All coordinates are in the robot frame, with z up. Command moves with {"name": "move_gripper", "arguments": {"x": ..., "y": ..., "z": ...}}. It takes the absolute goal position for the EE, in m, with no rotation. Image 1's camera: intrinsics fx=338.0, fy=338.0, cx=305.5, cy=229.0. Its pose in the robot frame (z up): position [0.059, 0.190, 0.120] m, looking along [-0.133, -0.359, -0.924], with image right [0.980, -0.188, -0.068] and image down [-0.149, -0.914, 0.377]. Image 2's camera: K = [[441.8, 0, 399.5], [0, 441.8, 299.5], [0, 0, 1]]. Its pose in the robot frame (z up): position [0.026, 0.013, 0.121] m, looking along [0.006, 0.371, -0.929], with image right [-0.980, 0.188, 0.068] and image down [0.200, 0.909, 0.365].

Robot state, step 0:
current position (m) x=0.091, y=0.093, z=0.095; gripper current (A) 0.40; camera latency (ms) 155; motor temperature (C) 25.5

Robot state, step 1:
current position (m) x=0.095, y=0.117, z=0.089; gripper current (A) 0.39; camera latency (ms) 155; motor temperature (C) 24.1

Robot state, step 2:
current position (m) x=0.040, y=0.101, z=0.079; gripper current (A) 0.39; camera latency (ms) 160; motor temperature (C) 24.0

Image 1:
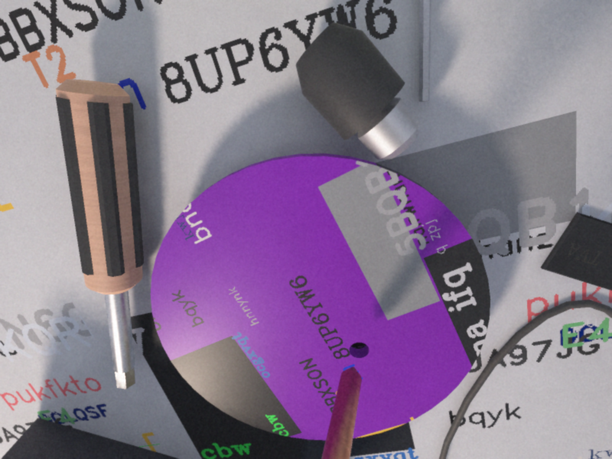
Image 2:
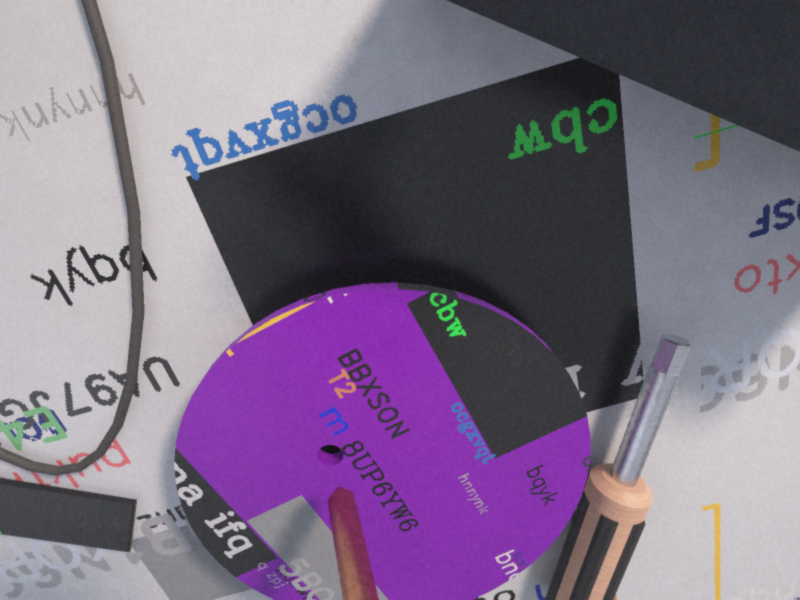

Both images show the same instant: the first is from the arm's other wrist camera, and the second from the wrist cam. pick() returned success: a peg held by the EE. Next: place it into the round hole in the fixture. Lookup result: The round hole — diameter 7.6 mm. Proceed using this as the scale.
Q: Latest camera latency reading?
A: 160 ms

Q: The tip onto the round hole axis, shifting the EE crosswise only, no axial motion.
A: {"name": "move_gripper", "arguments": {"x": 0.043, "y": 0.099, "z": 0.079}}

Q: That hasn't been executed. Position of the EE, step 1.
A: x=0.095, y=0.117, z=0.089

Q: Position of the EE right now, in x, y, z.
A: x=0.040, y=0.101, z=0.079

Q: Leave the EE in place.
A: {"name": "move_gripper", "arguments": {"x": 0.040, "y": 0.101, "z": 0.079}}
